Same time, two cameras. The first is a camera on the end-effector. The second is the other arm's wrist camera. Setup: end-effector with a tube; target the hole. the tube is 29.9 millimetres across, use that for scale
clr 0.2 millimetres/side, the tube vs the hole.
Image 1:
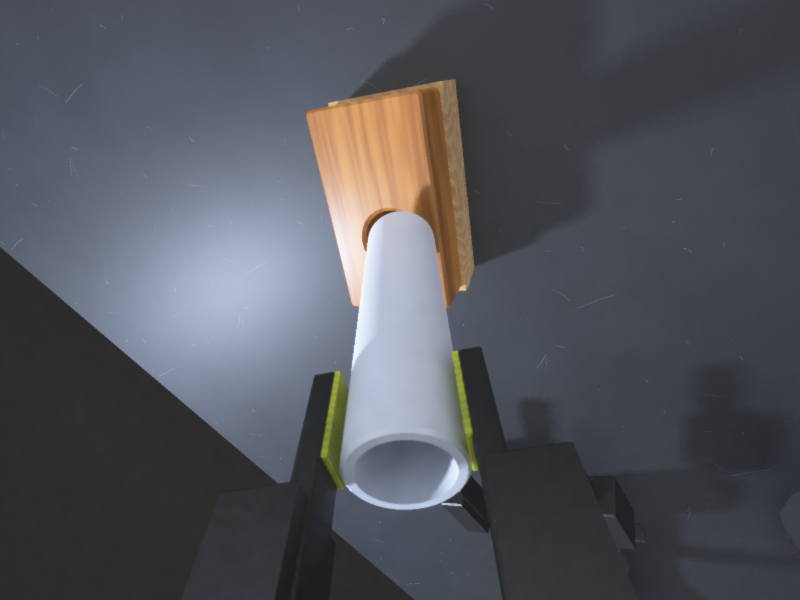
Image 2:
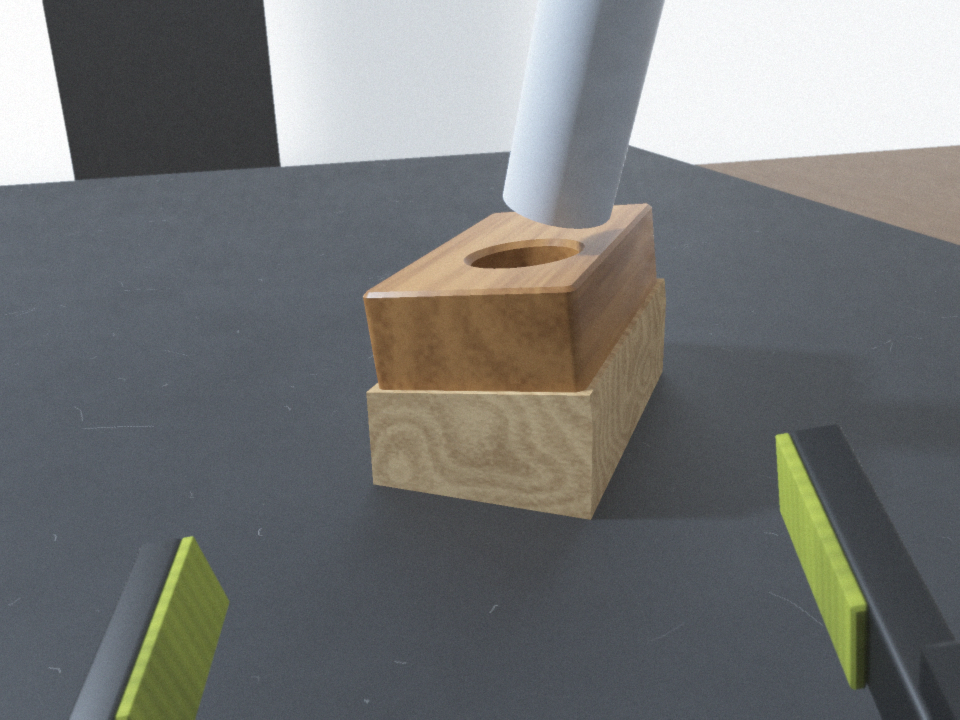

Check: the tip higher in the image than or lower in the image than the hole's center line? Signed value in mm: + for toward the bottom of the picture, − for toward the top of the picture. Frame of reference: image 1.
-5.4
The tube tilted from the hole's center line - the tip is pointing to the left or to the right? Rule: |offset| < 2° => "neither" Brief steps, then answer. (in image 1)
Tip at (401, 242)
50 mm back along its center line: (402, 304)
If it were straight, that would be at (351, 291)
The difference has a component of 47.6 px to the right
At about 2.62 px/mm, that's 47.6 / 2.62 = 18.2 mm
Its back end leans asin(18.2 / 50) = 21° that way, so its tip points to the left
=> left
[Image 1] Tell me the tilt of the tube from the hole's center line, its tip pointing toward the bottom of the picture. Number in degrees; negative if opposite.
-4
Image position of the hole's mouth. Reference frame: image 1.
(393, 241)
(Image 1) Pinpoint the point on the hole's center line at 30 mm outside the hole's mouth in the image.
(367, 265)
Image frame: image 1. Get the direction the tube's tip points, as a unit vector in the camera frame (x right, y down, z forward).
[-0.01, -0.55, 0.83]
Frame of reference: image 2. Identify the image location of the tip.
(557, 203)
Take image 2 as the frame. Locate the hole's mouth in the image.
(523, 252)
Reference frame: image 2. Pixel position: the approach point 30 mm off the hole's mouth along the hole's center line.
(511, 142)
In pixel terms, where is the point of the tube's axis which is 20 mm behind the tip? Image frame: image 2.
(572, 133)
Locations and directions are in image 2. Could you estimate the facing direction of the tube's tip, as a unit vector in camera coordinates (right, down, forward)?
[-0.15, 0.82, 0.55]
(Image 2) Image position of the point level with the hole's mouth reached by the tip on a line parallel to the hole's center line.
(561, 248)
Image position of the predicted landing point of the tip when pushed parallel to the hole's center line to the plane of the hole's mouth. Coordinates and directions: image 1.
(410, 233)
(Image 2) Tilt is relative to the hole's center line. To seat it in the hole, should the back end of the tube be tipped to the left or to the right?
left
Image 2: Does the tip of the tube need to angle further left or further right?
Further right
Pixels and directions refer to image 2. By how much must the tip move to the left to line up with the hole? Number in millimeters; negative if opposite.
10.5
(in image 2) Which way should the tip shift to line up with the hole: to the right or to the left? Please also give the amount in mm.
10.5 mm left
